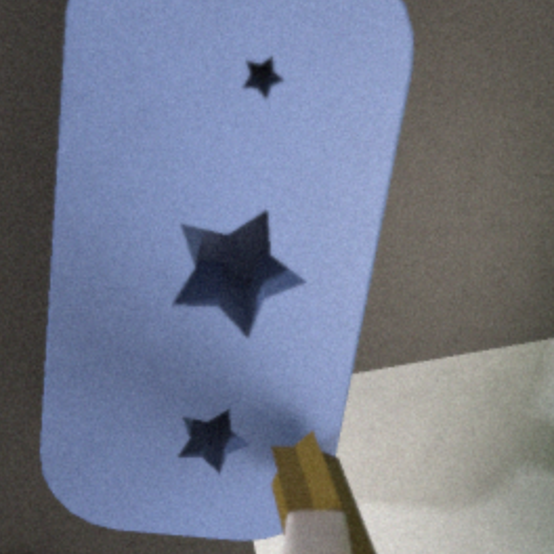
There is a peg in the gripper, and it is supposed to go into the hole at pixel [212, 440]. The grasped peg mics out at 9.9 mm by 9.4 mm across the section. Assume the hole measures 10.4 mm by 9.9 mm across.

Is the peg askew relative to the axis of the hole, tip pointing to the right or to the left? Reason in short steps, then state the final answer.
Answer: Tip at [300, 459]
10 mm back along its center line: [315, 506]
If it were straight, that would be at [305, 504]
The difference has a component of 10.4 px to the right
At about 8.02 px/mm, that's 10.4 / 8.02 = 1.3 mm
Its tail end leans asin(1.3 / 10) = 7° that way, so its tip points to the left
Final answer: Left
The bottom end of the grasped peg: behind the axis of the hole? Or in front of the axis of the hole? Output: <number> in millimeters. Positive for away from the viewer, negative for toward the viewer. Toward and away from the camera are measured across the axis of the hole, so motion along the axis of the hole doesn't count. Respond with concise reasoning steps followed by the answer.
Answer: Tip at [300, 459], hole at [212, 440]
Gap along the axis ≈ 2.1 mm
Pushed straight in, it lands at [299, 451]
Its miss has a component of 12.9 px away from the viewer
Scale that way ≈ 6.33 px/mm
Offset = 12.9 / 6.33 = 2.0 mm
Final answer: 2.0
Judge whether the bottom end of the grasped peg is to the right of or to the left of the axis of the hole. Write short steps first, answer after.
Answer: Tip at [300, 459], hole at [212, 440]
Gap along the axis ≈ 2.1 mm
Pushed straight in, it lands at [299, 451]
Its miss has a component of 87.6 px to the right
Scale that way ≈ 7.26 px/mm
Offset = 87.6 / 7.26 = 12.1 mm
Final answer: Right
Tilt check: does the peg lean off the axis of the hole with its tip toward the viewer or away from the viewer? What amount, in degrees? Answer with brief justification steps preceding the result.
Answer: Tip at [300, 459]
10 mm back along its center line: [315, 506]
If it were straight, that would be at [305, 504]
The difference has a component of 3.1 px away from the viewer
At about 6.82 px/mm, that's 3.1 / 6.82 = 0.5 mm
Its tail end leans asin(0.5 / 10) = 3° that way, so its tip points toward the viewer
Final answer: 3° toward
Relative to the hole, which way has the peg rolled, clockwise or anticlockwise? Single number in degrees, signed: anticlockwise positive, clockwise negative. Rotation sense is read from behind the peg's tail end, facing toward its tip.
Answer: 9
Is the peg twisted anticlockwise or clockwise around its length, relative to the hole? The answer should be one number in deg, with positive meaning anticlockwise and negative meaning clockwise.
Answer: 9
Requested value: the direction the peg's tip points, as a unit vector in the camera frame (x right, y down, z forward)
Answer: [-0.20, -0.36, 0.91]
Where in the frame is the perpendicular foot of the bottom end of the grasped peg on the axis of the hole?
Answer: [211, 448]
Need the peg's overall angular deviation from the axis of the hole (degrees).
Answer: 8
